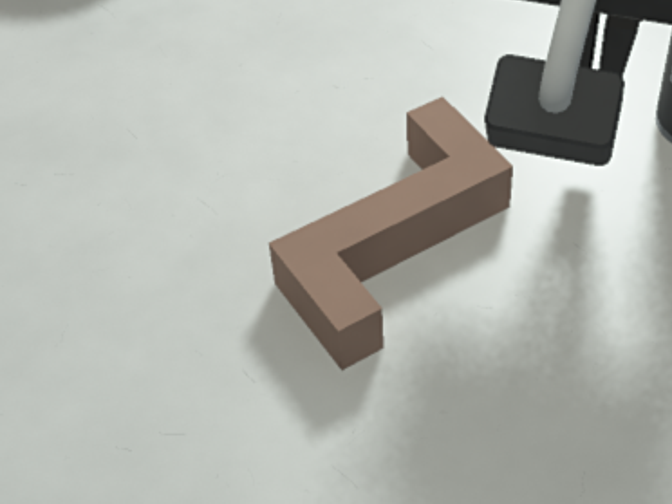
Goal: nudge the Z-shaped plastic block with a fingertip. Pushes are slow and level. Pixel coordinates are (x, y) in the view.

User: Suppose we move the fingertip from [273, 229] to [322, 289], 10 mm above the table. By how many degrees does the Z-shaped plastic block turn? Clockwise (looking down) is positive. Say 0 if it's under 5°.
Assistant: -23

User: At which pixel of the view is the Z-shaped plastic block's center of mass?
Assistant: [395, 224]
